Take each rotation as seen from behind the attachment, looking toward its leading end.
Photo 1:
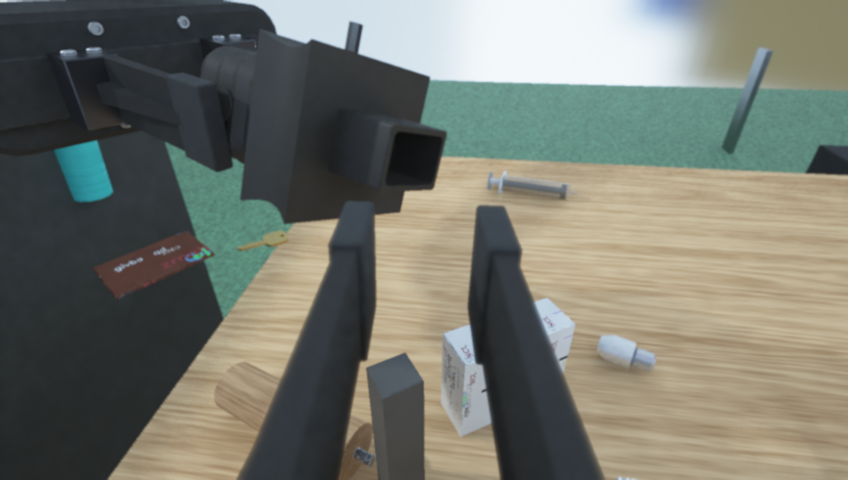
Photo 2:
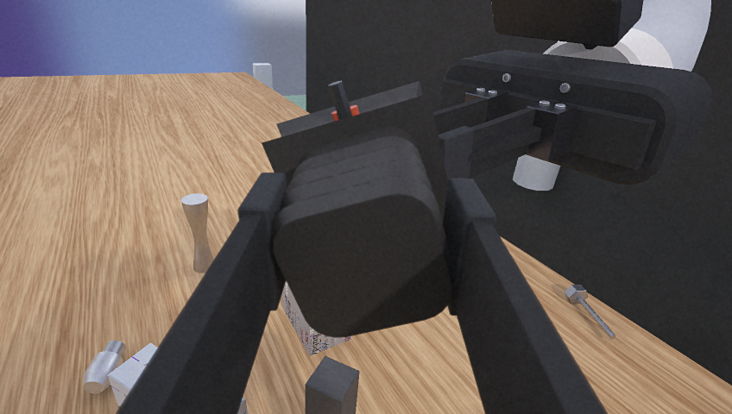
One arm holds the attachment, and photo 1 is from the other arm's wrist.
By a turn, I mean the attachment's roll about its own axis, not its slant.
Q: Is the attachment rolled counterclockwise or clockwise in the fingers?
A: counterclockwise
